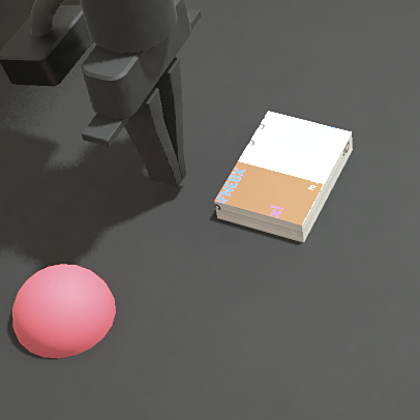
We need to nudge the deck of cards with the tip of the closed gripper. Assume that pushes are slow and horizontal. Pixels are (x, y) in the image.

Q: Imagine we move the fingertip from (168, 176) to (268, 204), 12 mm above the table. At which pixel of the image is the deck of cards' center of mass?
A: (285, 174)

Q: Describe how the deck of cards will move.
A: It slides, and turns counterclockwise by about 35° (seen from above).
